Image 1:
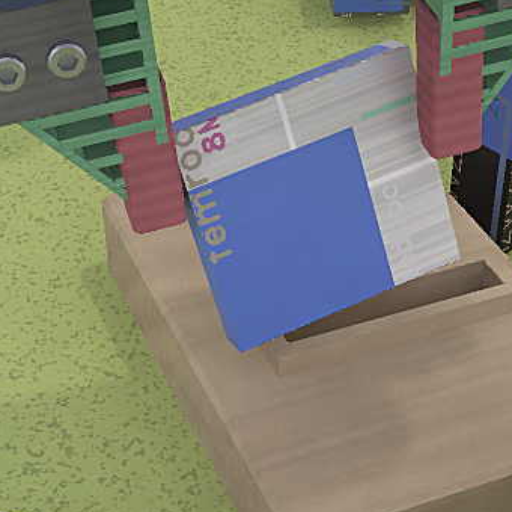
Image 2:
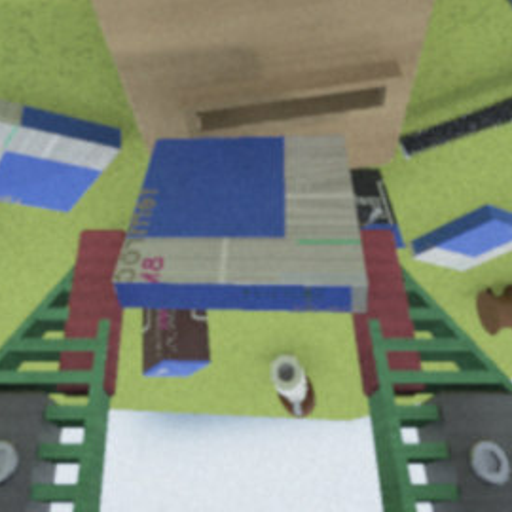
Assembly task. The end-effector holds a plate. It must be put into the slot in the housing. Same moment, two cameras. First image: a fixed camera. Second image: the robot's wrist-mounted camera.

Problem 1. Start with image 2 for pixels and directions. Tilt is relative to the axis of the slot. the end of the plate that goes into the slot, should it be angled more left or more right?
left

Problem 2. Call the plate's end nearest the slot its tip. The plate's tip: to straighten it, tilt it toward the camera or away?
Toward, by 21°.

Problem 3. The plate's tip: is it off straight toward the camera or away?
Away, by 21°.

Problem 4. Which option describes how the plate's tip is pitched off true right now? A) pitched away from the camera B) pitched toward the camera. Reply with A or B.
A

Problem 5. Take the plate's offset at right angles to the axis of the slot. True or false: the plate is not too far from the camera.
False

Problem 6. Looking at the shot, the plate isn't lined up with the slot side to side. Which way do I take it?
Right

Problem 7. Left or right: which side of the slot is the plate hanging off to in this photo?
left

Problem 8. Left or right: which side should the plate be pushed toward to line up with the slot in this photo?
right

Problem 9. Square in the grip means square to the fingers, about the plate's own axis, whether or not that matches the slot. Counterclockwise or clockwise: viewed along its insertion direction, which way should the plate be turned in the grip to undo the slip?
It should be turned clockwise in the grip.

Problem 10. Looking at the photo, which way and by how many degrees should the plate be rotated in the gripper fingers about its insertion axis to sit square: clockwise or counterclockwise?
clockwise, 6°

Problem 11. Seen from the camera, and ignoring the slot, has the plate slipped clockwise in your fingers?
No
